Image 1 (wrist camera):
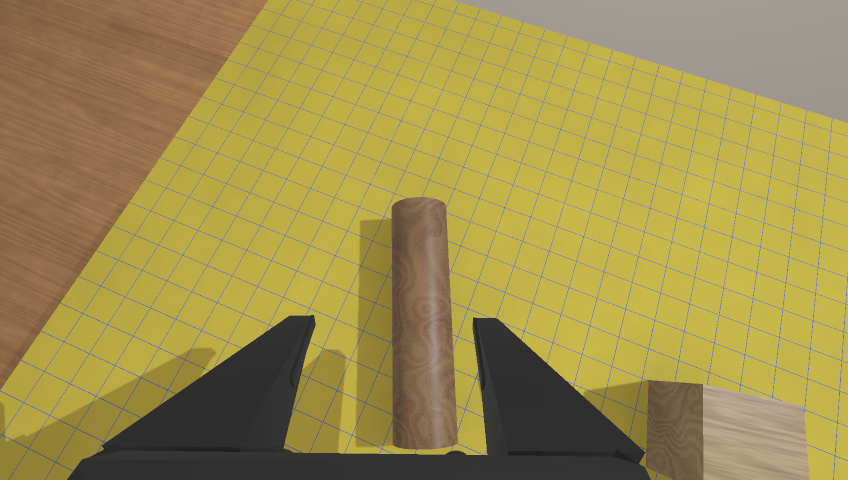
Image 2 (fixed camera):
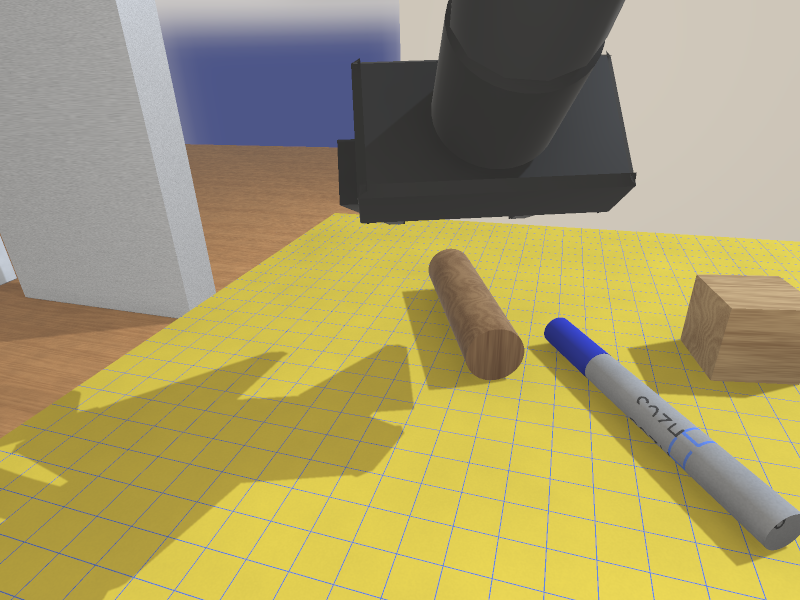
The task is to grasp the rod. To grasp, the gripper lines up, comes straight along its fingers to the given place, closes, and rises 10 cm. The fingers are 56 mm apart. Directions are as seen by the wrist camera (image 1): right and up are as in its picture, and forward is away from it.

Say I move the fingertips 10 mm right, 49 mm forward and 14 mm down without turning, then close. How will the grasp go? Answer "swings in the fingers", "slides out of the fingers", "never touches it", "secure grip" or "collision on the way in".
secure grip
